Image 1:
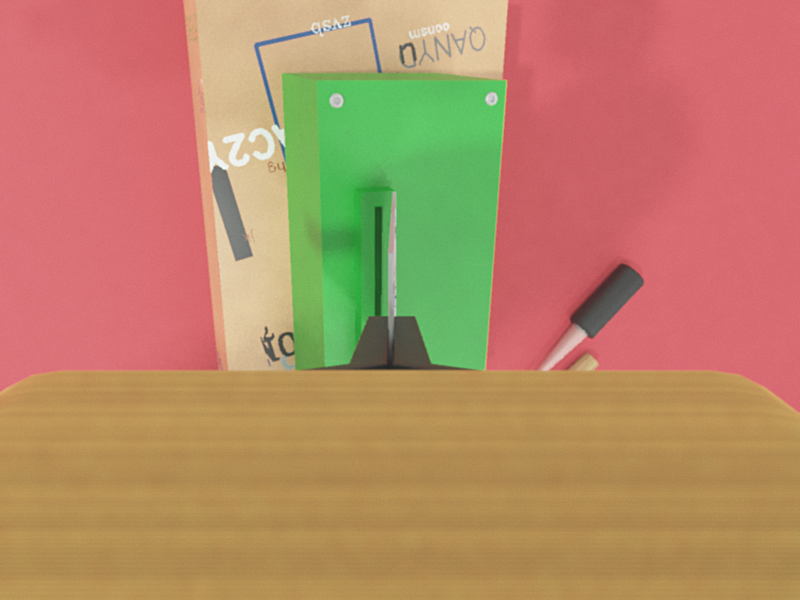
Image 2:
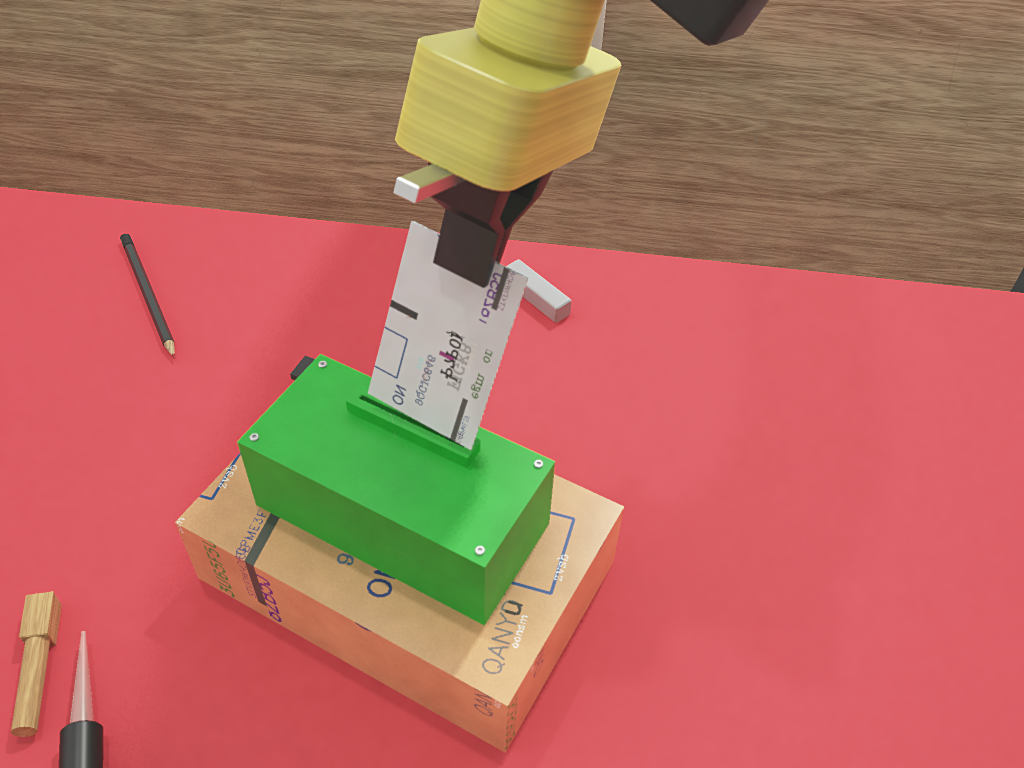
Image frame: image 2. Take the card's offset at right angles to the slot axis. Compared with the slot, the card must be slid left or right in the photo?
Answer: Left

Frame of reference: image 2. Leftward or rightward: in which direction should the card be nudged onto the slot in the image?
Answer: Leftward

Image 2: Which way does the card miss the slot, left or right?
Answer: right

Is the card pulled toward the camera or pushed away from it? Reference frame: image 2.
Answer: pulled

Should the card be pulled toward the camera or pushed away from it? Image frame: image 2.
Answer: pushed

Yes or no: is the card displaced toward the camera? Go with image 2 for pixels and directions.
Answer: Yes

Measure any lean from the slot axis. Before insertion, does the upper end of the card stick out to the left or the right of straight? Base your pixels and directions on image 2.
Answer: right

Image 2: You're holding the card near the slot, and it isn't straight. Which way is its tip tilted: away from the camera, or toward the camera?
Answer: toward

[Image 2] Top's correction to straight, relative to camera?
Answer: 14° toward the camera.
